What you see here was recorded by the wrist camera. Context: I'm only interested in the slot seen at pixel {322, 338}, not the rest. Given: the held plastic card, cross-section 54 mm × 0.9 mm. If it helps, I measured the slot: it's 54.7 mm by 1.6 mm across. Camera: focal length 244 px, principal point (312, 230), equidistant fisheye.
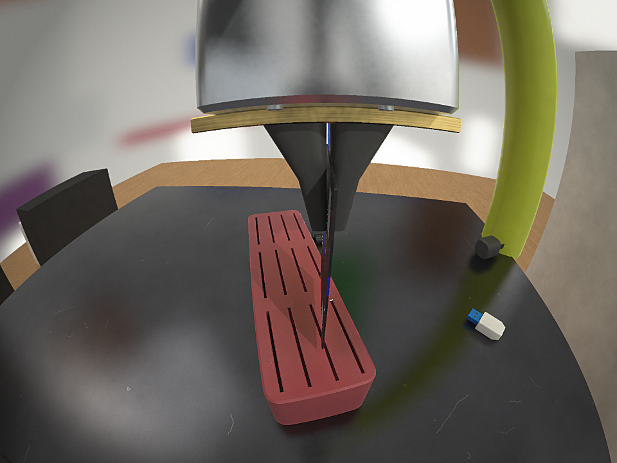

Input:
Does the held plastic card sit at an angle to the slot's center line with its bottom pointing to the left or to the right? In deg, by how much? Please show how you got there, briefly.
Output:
Bottom at (321, 309)
50 mm back along its center line: (326, 238)
If it were straight, that would be at (324, 234)
The difference has a component of 2.3 px to the right
At about 2.21 px/mm, that's 2.3 / 2.21 = 1.0 mm
Its back end leans asin(1.0 / 50) = 1° that way, so its bottom points to the left
Answer: Left, 1 degree

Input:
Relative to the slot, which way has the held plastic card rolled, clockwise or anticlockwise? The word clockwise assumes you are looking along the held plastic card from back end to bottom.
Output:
Clockwise

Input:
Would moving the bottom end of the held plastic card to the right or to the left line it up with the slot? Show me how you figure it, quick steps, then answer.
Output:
Bottom at (321, 309), slot at (322, 338)
Gap along the axis ≈ 6.8 mm
Pushed straight in, it lands at (321, 316)
Its miss has a component of 1.9 px to the left
Scale that way ≈ 1.74 px/mm
Offset = 1.9 / 1.74 = 1.1 mm
Answer: Right

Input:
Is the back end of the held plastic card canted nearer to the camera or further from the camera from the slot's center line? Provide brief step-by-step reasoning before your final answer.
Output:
If it were straight, the held plastic card would be seen about 42° from end-on
It's seen about 38° from end-on
Its back end leans 42 - 38 = 4° nearer to the camera, so its bottom points further from the camera
Answer: Nearer

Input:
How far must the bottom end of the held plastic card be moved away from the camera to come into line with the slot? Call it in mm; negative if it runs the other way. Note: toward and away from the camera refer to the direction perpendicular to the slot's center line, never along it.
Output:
-16.0

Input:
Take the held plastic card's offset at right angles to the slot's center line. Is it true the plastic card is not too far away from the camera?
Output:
No
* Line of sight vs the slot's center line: 36 degrees
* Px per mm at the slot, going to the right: 1.8
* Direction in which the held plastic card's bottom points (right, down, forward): [-0.02, 0.83, 0.55]
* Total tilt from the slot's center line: 4 degrees
